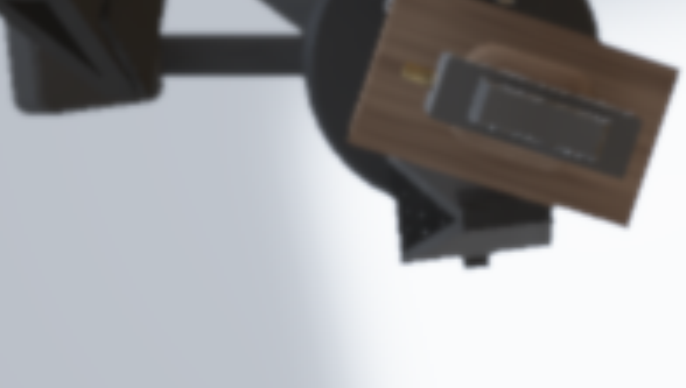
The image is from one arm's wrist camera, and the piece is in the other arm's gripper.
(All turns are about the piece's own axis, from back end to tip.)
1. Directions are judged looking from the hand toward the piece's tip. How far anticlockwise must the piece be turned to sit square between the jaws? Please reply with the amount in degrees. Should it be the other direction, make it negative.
-24

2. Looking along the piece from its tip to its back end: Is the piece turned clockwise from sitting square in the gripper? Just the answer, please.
yes

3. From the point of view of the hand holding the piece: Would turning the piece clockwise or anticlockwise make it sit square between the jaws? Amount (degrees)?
24° clockwise

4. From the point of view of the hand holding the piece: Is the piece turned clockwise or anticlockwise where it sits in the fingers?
anticlockwise

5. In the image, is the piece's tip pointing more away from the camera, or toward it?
toward
